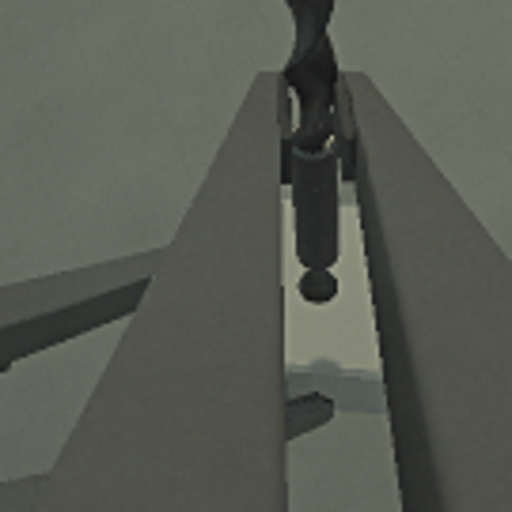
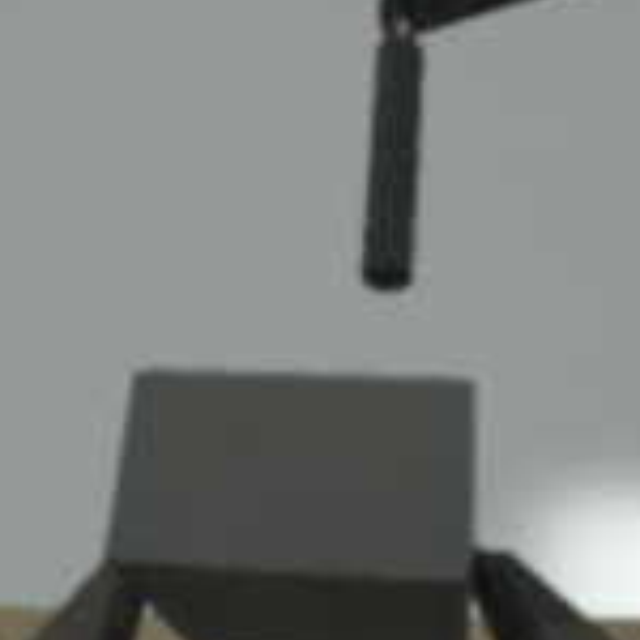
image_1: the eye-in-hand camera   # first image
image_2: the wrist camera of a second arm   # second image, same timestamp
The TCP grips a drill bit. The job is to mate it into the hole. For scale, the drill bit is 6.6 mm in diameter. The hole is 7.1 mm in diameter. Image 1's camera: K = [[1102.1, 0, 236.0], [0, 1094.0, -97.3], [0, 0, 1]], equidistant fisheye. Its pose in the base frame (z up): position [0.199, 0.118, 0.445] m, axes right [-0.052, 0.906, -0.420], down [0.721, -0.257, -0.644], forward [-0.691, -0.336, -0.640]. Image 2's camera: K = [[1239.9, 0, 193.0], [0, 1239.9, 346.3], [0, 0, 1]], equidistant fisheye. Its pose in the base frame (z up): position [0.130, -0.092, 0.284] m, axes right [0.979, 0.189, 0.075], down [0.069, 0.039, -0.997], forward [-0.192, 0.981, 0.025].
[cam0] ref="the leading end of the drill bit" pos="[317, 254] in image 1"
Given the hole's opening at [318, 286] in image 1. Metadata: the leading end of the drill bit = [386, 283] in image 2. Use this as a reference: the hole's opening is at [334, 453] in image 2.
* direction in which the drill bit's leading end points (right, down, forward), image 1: [0.08, 0.70, 0.71]
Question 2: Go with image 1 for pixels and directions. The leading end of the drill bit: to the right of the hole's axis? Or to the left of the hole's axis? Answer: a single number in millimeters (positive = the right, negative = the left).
-1
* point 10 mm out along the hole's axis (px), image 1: [320, 261]
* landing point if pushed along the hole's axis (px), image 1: [312, 309]
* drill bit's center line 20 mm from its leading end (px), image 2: [395, 143]
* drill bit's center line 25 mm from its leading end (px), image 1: [314, 176]
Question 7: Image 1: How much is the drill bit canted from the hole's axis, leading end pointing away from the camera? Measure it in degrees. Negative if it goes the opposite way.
0
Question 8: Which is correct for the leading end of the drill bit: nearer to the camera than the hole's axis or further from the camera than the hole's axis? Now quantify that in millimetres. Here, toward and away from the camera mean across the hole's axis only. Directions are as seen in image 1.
nearer, 5 mm
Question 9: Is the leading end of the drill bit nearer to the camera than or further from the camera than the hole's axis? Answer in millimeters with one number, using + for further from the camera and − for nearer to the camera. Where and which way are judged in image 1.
-5
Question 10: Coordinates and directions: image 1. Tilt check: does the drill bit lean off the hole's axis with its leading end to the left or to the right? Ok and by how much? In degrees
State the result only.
right, 3 degrees
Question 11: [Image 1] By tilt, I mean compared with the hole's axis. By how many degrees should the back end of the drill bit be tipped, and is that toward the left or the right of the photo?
3°, toward the right.
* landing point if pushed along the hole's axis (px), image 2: [373, 453]
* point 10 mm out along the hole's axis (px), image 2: [341, 375]
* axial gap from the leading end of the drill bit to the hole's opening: 22 mm
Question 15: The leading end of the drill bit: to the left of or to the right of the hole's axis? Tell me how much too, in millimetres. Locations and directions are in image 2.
right, 5 mm
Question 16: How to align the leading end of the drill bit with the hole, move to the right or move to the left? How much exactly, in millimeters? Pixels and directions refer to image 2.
left, 5 mm
